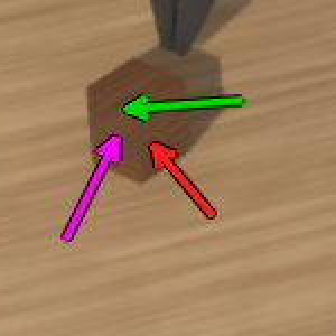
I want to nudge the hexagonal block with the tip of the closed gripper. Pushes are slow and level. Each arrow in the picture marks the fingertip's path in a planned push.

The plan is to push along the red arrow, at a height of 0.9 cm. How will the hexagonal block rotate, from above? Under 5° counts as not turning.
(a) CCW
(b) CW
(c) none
c
